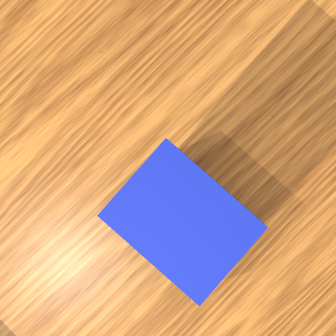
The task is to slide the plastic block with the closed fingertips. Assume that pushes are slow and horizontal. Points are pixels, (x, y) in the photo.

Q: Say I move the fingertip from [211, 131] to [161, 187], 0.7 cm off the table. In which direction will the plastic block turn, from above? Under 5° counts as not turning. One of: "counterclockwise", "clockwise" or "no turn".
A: counterclockwise
